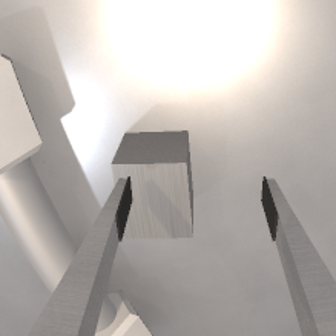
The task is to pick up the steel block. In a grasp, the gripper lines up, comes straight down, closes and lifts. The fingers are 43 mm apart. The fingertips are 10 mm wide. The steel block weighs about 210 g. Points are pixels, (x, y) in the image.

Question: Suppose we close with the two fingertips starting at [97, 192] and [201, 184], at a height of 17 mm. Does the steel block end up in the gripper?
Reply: Yes.
